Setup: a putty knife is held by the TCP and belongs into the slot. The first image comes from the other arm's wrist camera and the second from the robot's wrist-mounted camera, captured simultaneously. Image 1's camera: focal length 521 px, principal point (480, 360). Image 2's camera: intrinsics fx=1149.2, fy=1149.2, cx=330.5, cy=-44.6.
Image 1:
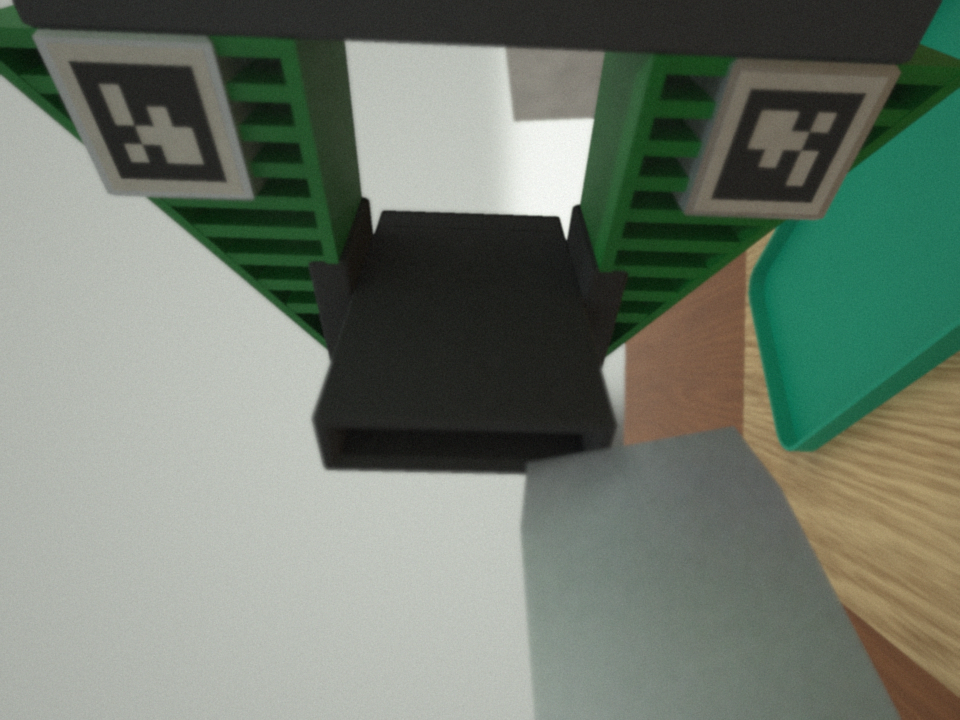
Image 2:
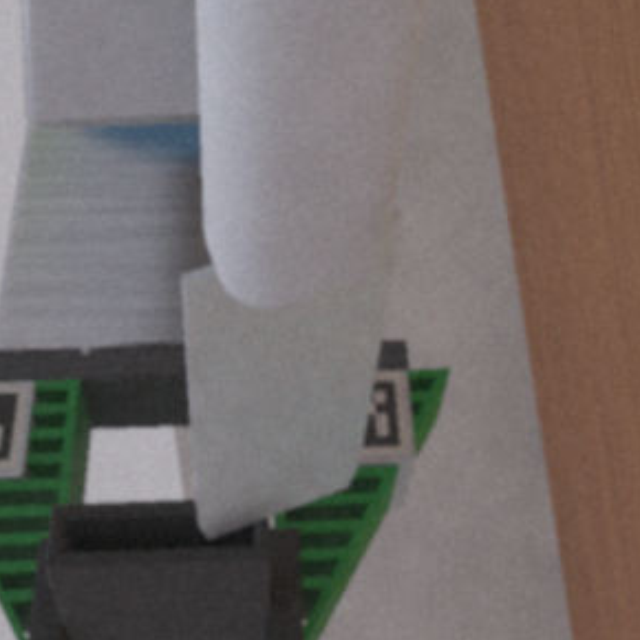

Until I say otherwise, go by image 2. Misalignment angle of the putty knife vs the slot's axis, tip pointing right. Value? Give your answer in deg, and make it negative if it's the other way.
0
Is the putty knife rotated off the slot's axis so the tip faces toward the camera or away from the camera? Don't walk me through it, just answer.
Away
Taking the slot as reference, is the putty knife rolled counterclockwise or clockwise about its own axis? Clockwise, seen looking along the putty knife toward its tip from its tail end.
Counterclockwise
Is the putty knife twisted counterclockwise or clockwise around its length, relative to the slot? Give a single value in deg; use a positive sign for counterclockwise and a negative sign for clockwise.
+18
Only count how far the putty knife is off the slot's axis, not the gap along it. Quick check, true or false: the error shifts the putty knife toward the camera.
False
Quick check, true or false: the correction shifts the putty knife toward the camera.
True
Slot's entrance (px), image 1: (464, 449)
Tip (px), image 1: (627, 446)
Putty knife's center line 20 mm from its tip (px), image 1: (682, 643)
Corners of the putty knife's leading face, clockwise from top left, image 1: (530, 462), (730, 426), (730, 430), (531, 465)
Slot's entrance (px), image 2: (159, 530)
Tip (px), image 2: (278, 511)
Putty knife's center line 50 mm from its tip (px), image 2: (288, 351)
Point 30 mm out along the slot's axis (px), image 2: (147, 437)
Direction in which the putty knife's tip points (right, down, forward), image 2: [-0.06, 0.72, 0.69]
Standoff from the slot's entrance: 0.6 mm
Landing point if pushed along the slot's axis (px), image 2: (278, 512)
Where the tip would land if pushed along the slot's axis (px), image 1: (625, 442)
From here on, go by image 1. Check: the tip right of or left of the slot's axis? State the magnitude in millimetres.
Right, 17.7 mm
